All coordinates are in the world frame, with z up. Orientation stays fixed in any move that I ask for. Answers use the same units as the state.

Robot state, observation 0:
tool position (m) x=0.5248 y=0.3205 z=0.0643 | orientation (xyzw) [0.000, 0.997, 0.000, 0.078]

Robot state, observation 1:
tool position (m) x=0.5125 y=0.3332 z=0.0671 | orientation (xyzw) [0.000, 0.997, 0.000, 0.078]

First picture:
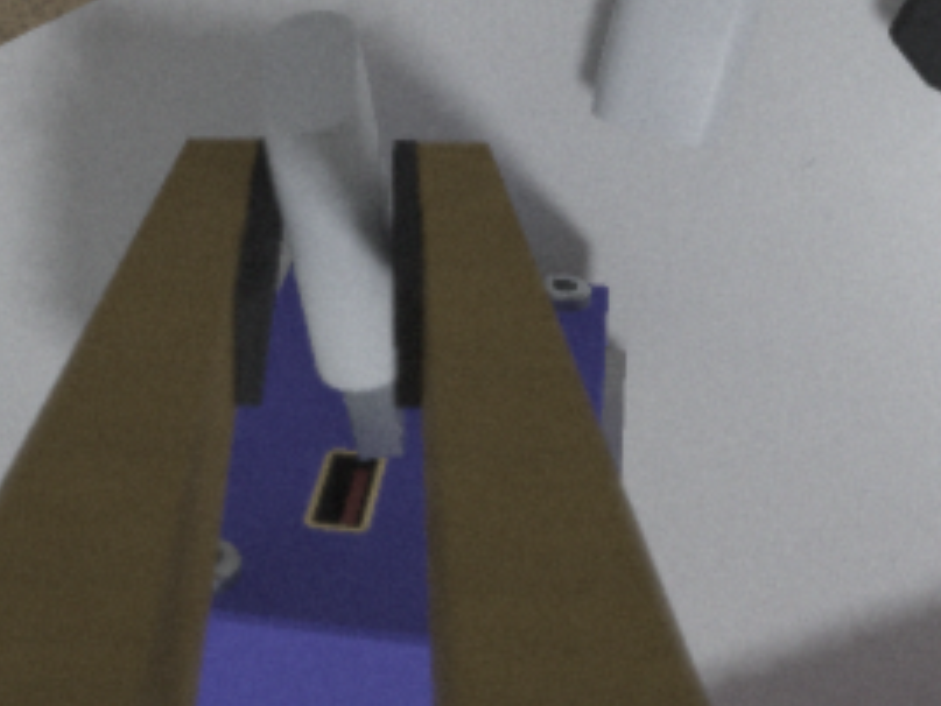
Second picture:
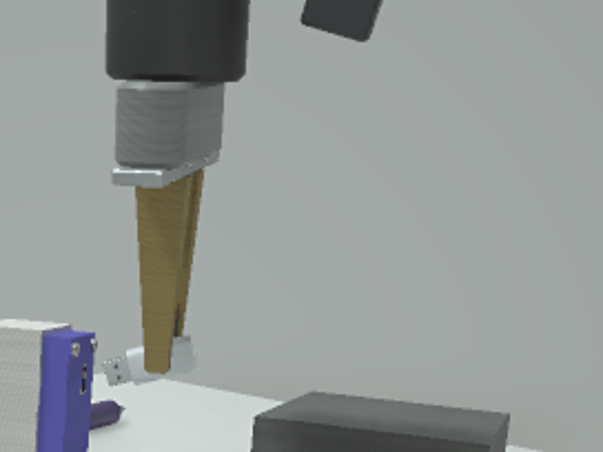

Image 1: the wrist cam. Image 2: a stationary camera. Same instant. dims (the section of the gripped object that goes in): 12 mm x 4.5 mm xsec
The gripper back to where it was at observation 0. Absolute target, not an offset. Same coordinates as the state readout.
x=0.5248 y=0.3205 z=0.0643
